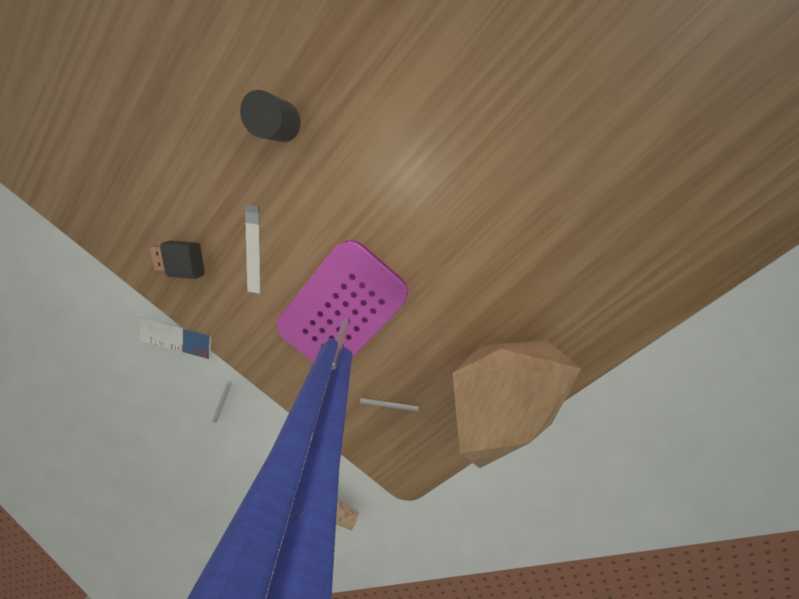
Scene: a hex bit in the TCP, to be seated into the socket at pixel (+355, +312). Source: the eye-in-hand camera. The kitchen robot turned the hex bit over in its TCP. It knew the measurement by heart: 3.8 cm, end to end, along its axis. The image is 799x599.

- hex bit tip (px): [345, 320]
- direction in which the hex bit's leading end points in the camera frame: [0.00, -0.44, 0.90]
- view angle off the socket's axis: 26 deg
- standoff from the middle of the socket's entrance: 24 mm
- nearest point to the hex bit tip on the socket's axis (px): [343, 330]
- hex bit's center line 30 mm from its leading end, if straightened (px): [327, 349]
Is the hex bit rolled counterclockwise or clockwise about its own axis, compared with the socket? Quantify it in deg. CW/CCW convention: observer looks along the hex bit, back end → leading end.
Unclear from this view: probably between 27 deg clockwise and 16 deg counterclockwise. I'd look again from closer, or from another side.
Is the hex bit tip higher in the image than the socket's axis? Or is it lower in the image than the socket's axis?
higher
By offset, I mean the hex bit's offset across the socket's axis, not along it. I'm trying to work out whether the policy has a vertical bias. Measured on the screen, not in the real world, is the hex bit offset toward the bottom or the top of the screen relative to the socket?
Top
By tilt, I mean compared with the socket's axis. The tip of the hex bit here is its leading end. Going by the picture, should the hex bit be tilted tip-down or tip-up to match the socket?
tip-down
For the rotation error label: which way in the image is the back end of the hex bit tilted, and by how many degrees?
Right, 7°
